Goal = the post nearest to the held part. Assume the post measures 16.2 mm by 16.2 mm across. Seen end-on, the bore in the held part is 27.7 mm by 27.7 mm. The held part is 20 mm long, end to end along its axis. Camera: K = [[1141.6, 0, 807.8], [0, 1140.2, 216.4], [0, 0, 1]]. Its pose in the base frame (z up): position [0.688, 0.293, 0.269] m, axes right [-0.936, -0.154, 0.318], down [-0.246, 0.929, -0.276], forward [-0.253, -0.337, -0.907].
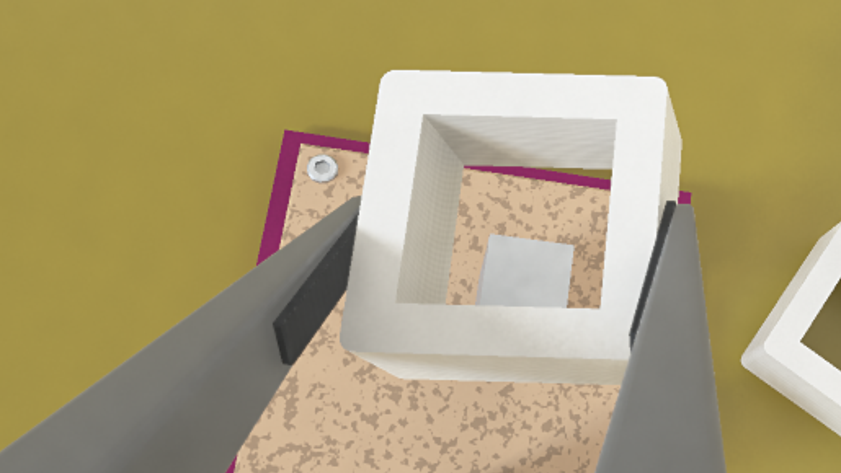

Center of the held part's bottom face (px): (541, 250)
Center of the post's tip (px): (527, 279)
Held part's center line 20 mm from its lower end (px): (509, 209)
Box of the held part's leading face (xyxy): [390, 124, 682, 386]
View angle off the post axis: 14 deg
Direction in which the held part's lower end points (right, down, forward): [0.00, 0.31, 0.95]

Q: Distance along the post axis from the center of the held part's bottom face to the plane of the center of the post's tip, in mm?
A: Hard to tell when looking along the axis: probably 33 to 57 mm. A side view would settle it.
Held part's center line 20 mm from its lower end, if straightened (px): (556, 215)
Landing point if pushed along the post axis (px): (517, 308)
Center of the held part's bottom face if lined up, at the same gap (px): (553, 215)

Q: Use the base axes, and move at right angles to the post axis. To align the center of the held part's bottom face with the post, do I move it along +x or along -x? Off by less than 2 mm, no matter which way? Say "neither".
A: neither

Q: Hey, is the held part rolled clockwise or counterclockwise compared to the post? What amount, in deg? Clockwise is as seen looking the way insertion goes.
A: Counterclockwise, 1 deg

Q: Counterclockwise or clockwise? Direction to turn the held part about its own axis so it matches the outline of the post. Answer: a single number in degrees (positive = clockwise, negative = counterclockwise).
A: 1

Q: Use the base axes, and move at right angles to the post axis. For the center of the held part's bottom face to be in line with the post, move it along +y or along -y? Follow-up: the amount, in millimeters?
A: -y, 6 mm

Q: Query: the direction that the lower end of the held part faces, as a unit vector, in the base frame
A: [-0.32, -0.03, -0.95]

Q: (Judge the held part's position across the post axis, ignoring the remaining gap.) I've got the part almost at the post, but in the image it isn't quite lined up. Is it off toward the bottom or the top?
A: bottom

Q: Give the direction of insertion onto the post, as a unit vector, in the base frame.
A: [0.00, 0.00, -1.00]
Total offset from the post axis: 6 mm
